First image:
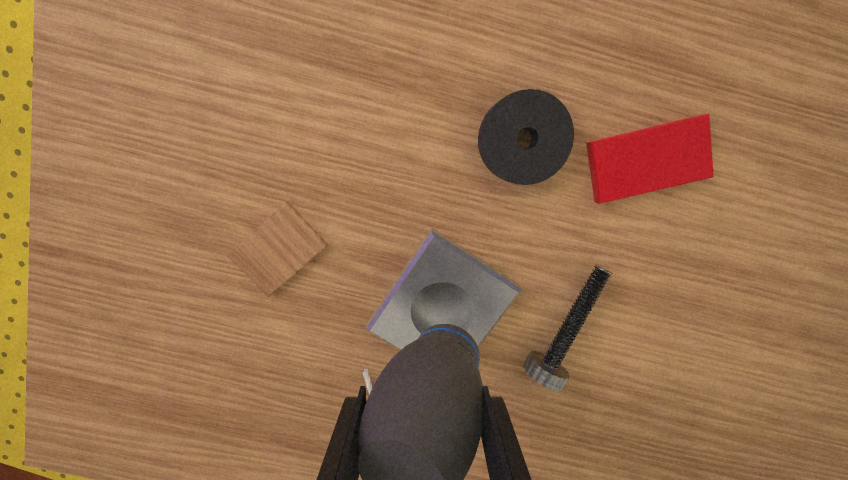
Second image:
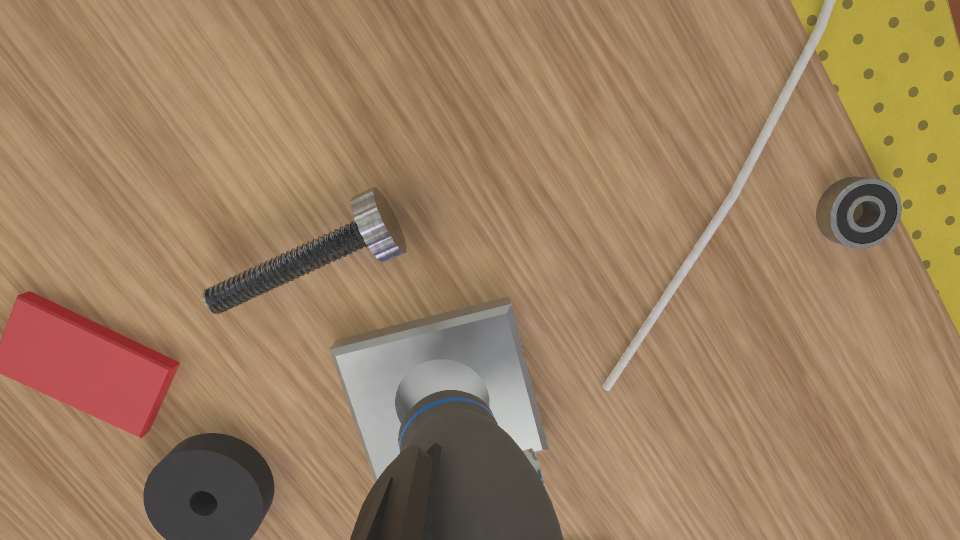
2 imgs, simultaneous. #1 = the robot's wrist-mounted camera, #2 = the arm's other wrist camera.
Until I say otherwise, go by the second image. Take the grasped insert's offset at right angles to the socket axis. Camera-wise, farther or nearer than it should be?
Nearer
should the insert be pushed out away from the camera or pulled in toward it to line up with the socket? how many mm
pushed out away from the camera, 4.9 mm
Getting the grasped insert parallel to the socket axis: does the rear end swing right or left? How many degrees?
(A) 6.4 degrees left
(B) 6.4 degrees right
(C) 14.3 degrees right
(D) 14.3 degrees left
D
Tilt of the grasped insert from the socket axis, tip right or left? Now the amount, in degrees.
Left, 14.3 degrees
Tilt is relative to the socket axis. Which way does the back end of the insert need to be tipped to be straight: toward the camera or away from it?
The back end needs to be tipped toward the camera.
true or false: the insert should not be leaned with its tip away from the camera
false
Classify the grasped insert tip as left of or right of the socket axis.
Right
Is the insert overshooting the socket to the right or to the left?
right
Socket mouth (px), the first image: [442, 312]
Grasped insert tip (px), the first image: [448, 349]
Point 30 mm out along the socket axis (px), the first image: [446, 347]
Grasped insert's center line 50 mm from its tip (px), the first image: [408, 457]
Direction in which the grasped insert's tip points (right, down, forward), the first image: [0.26, -0.27, 0.93]
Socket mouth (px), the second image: [442, 403]
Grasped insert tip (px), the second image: [445, 427]
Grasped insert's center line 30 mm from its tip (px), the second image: [472, 518]
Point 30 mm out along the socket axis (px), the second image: [434, 461]
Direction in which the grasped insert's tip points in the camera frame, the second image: [-0.23, -0.35, 0.91]
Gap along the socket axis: 2.23 cm
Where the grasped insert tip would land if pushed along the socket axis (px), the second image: [450, 388]
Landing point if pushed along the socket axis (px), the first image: [445, 323]
